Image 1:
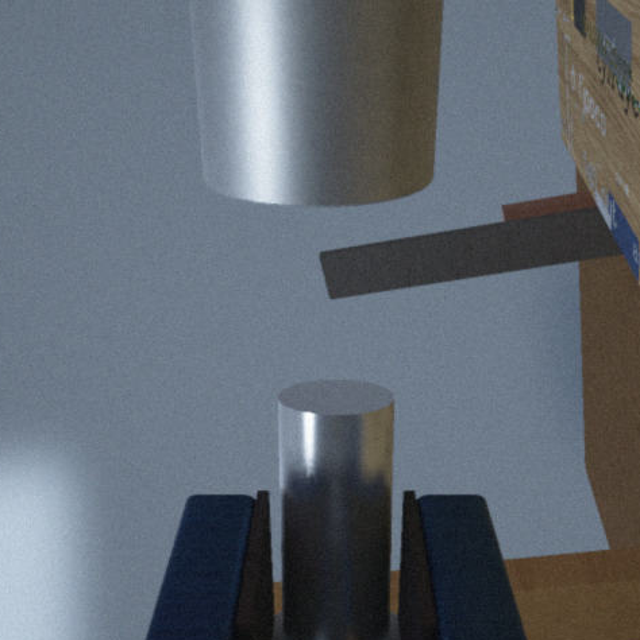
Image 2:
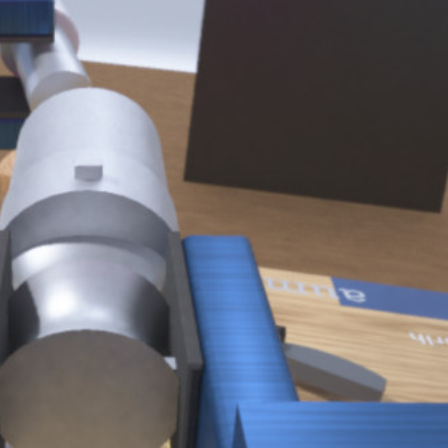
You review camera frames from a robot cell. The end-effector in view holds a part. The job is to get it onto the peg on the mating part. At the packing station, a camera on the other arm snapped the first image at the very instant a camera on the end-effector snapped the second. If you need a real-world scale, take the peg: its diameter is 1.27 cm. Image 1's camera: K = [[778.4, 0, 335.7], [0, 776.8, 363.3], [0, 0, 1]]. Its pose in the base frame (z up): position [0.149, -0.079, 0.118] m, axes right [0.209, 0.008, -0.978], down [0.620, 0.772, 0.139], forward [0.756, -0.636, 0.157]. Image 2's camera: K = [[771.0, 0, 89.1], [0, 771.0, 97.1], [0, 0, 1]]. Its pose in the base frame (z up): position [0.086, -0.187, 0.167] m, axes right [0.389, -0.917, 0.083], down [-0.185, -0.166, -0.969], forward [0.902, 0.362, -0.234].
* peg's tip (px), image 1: [336, 396]
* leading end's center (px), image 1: [319, 176]
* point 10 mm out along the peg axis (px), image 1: [336, 305]
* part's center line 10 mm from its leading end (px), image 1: [317, 71]
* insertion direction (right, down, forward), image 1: [0.00, 0.96, 0.26]
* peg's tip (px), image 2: [63, 101]
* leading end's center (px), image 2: [88, 152]
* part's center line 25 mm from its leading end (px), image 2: [88, 244]
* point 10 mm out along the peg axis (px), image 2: [73, 125]
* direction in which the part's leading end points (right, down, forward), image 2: [0.00, -0.42, 0.91]
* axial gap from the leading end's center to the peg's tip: 23.3 mm
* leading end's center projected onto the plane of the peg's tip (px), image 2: [63, 93]
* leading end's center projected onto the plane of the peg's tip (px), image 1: [320, 395]

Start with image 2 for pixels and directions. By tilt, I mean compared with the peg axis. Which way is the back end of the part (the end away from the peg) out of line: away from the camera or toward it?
Toward it

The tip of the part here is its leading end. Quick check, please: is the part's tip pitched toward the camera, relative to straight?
No

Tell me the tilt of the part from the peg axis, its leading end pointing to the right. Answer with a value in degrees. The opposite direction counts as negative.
+11

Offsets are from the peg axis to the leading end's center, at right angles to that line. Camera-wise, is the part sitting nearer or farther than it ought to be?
nearer
